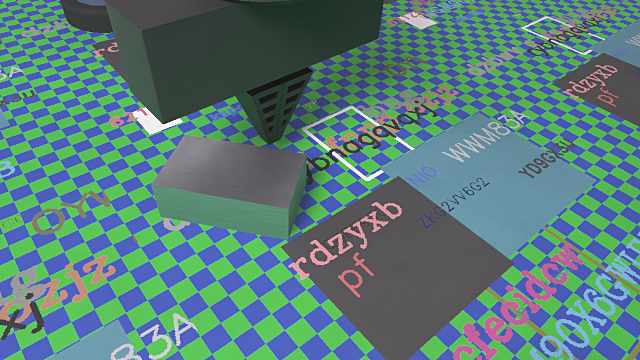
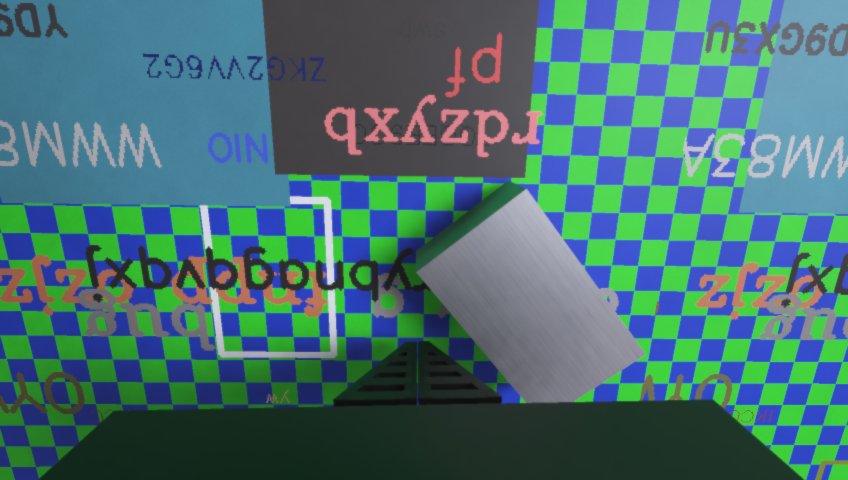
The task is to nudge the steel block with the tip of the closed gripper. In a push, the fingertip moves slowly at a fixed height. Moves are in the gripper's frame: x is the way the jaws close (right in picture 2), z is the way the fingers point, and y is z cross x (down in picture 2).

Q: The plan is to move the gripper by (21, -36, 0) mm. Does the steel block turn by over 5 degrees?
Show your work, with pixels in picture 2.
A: The push goes from (417, 352) to (474, 262).
In picture 2, it goes mostly up.
The center of mass is at (525, 300).
The push's line passes left of the center of mass.
Pushing up, left of the center of mass, turns it clockwise.
Answer: Yes
